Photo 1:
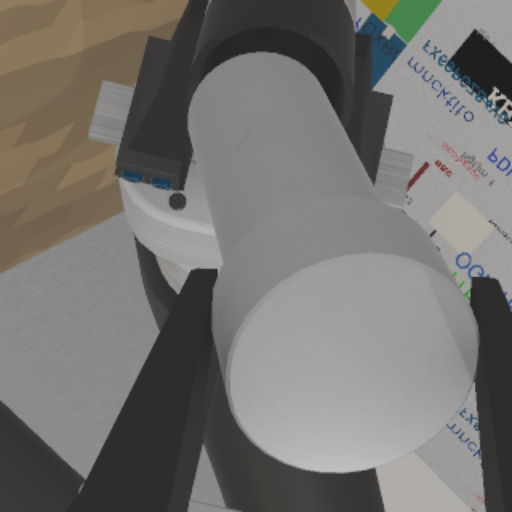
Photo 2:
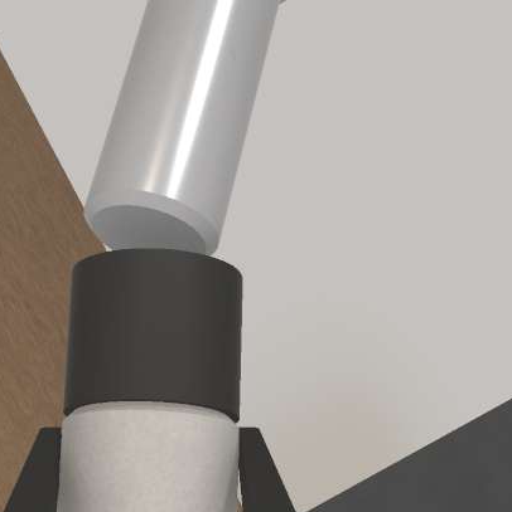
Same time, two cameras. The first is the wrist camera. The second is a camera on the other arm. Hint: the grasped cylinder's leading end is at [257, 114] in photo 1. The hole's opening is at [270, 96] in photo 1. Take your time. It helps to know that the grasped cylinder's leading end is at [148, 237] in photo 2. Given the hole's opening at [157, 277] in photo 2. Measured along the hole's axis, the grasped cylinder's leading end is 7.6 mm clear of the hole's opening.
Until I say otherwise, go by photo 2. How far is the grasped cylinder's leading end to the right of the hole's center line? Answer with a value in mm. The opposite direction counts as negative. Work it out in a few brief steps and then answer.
Tip at [148, 237], hole at [157, 277]
Gap along the axis ≈ 7.6 mm
Pushed straight in, it lands at [146, 276]
Its miss has a component of 10.6 px to the left
Scale that way ≈ 5.38 px/mm
Offset = 10.6 / 5.38 = 2.0 mm
Final answer: -2.0
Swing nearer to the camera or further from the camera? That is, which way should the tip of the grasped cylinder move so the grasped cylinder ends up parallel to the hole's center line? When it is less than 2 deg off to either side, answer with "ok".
Further
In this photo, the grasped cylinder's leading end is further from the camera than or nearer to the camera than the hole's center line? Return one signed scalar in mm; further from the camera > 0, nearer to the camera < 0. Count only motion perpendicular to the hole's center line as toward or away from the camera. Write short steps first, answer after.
Photo 2: tip at [148, 237], hole at [157, 277]
Photo 1: tip at [257, 114], hole at [270, 96]
Let g be the gap along the axis, d the offset away from photo 2's camera, and s the offset to the right in photo 2
s ≈ -2.0 mm
In photo 2 it looks 7.4 mm out along the axis: 0.95 g - 0.31 d = 7.4
In photo 1 it looks 3.8 mm out along the axis: 0.46 g - 0.88 d + 0.06 s = 3.8
Solving: g = 7.6 mm, d = -0.5 mm
Final answer: -0.5
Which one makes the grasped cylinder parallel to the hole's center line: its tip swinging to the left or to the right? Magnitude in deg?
Right, 12 deg
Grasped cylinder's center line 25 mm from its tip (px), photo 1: [279, 171]
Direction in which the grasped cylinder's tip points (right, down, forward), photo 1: [-0.22, -0.45, 0.87]
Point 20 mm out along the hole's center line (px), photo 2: [161, 177]
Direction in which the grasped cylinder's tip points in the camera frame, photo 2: [-0.23, 0.91, -0.35]
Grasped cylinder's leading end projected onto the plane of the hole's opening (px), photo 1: [260, 95]
